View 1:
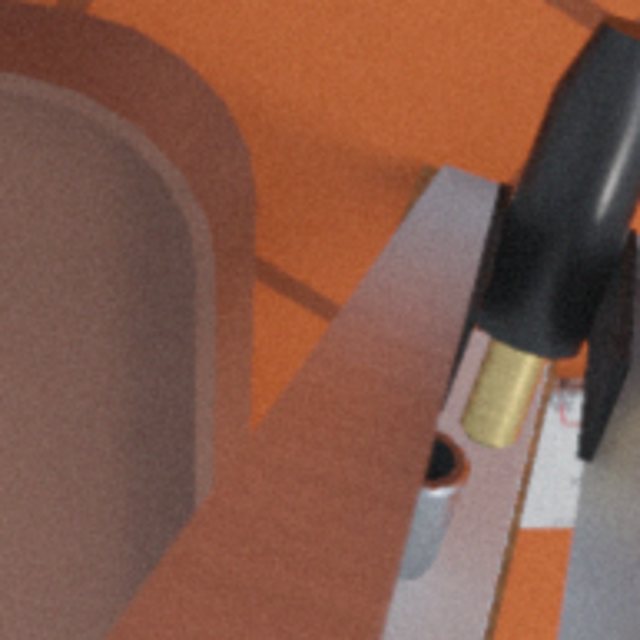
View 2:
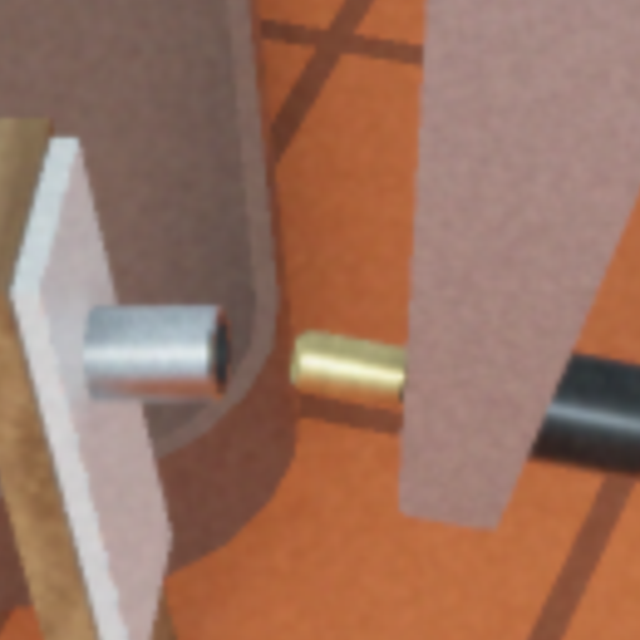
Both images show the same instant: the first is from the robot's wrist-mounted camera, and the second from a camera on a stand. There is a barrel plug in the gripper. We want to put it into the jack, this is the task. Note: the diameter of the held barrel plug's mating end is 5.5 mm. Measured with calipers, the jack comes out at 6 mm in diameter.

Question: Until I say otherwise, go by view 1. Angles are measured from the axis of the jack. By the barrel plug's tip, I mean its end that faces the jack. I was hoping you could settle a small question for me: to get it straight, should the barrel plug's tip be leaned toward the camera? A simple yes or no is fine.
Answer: No
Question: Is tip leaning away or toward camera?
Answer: toward
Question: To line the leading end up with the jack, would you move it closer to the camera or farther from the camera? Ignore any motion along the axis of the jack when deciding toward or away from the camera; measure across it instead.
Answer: Farther
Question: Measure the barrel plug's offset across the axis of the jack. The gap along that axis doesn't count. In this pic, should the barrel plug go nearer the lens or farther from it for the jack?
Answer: Farther
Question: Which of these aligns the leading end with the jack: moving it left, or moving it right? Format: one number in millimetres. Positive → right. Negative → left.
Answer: -4
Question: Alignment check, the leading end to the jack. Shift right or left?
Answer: Left
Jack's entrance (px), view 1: (424, 456)
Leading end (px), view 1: (485, 436)
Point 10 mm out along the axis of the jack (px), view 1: (454, 379)
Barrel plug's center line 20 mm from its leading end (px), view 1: (561, 238)
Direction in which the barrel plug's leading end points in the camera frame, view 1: [-0.35, 0.90, 0.24]
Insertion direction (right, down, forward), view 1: [-0.33, 0.80, 0.49]
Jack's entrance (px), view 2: (221, 352)
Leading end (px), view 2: (293, 356)
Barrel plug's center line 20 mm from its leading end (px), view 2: (506, 396)
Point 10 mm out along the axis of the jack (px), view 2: (326, 352)
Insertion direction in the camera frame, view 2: [-1.00, 0.01, 0.09]
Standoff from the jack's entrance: 8 mm
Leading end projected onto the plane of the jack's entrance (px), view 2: (208, 357)
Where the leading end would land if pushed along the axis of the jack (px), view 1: (460, 498)
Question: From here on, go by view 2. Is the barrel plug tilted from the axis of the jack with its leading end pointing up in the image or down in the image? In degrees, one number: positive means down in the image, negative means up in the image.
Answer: -11
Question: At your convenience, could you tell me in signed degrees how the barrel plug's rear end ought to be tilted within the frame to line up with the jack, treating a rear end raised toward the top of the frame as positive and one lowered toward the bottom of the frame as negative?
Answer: +11°
